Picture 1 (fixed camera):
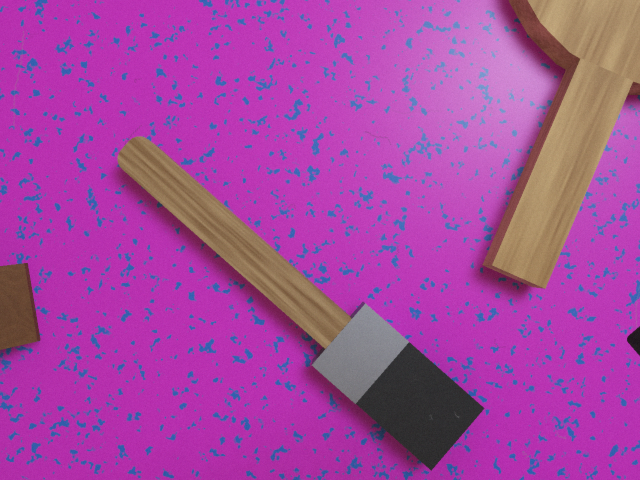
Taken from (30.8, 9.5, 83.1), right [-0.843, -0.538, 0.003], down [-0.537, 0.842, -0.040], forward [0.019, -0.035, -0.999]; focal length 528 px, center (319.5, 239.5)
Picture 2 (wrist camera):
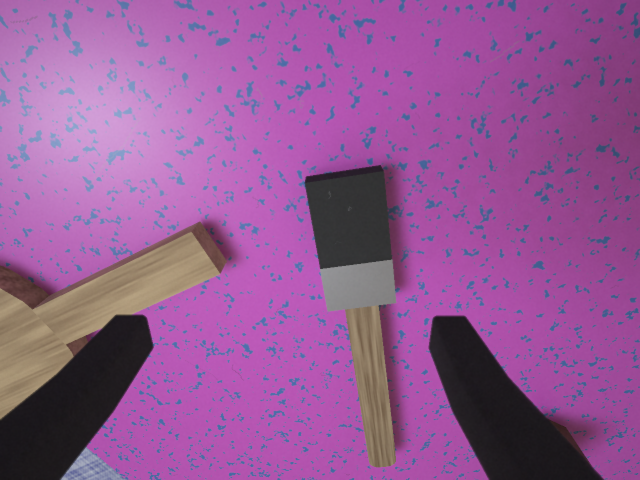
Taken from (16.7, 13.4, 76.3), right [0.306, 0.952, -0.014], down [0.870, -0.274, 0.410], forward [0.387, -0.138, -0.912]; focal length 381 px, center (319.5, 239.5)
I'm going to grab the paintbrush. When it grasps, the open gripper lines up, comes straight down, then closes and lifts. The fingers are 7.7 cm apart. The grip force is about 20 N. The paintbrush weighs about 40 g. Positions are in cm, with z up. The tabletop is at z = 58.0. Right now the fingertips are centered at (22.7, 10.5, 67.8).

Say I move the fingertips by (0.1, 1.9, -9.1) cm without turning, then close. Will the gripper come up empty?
No.
